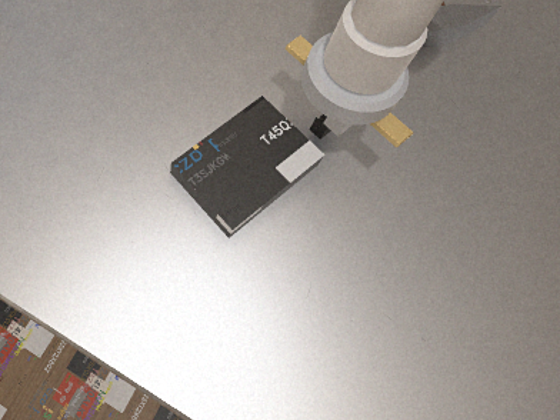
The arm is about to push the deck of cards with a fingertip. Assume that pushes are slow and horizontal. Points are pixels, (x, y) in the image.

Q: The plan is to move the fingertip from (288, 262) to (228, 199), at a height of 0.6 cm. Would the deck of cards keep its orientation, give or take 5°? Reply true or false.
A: false
